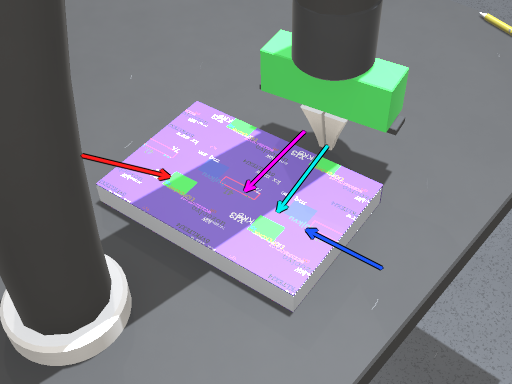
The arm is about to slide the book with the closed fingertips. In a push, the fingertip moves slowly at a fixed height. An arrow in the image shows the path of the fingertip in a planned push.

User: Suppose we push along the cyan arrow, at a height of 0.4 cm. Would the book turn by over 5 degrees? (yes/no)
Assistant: yes
